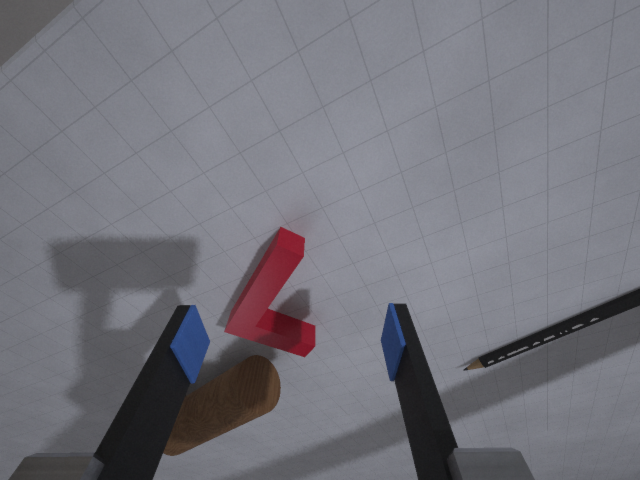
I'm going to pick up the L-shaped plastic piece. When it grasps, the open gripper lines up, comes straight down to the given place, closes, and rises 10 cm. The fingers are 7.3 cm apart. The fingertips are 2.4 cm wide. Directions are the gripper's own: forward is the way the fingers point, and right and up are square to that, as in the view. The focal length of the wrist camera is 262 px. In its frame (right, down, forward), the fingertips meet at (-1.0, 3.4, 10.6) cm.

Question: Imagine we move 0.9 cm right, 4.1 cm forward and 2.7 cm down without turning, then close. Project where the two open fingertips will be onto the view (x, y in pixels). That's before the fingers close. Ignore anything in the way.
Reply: (254, 294) and (377, 293)

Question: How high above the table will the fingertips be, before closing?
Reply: 0.9 cm

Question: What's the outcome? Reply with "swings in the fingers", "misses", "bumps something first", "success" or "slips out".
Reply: bumps something first

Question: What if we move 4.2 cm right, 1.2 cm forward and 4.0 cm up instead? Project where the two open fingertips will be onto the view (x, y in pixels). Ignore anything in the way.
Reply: (306, 222) and (511, 221)

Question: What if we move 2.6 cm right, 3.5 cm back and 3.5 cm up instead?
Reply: (224, 354) and (554, 351)

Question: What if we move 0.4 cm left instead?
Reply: (192, 323) and (373, 322)

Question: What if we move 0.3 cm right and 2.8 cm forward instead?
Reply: (231, 276) and (379, 275)

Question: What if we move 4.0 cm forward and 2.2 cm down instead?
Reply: (238, 289) and (364, 288)

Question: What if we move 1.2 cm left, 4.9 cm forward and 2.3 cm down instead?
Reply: (222, 281) and (342, 280)
